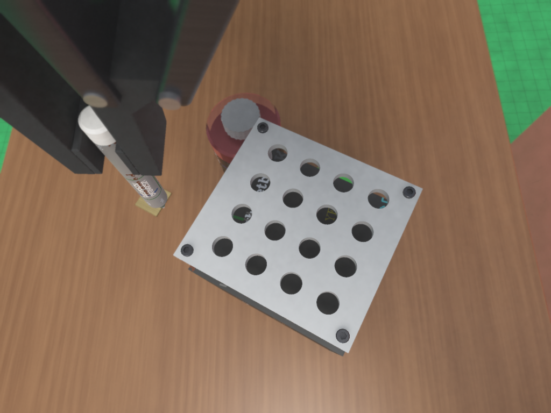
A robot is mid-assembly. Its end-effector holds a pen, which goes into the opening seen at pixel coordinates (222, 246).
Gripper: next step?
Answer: Swing the pen's top 8° left and 3° toward the top of the picture, pivoting on its leading end. Shift the pen 0.0300 m right and 0.0194 m toward the bottom of the picture. Then guide it straight in.
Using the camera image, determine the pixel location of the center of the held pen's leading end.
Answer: (163, 207)
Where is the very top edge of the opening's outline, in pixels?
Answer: (222, 236)
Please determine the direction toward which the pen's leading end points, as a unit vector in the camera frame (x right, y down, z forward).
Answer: [-0.07, 0.28, 0.96]
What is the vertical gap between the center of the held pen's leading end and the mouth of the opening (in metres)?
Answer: 0.0080 m
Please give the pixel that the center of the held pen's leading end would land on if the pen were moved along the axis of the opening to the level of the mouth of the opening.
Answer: (168, 212)
